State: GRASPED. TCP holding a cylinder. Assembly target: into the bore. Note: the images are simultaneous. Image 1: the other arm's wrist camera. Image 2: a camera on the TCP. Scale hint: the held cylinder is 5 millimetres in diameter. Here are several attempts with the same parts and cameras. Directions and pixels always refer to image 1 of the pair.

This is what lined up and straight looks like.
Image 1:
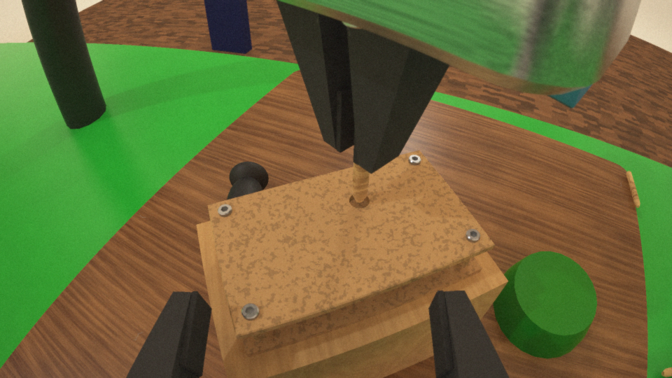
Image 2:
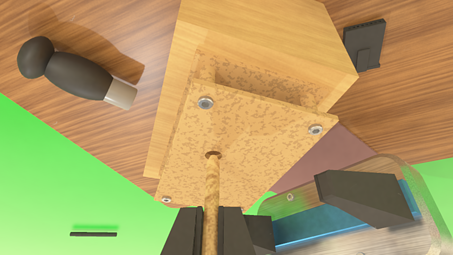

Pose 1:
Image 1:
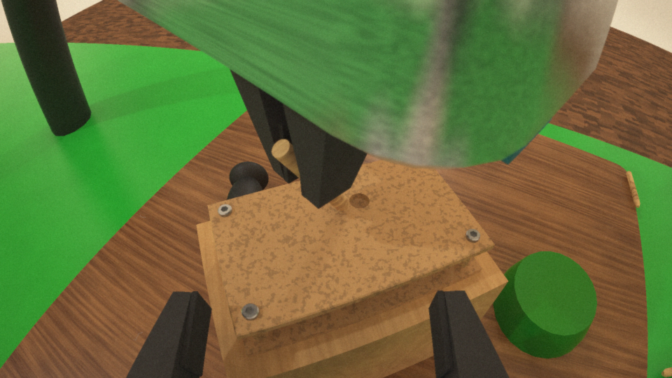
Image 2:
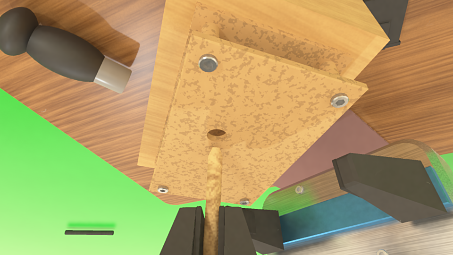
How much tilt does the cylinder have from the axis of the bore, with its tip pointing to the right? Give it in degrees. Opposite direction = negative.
23
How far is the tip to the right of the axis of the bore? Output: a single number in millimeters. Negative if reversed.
-4.3
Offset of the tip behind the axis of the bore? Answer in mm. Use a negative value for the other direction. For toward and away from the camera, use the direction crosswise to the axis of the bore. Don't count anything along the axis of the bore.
-3.6
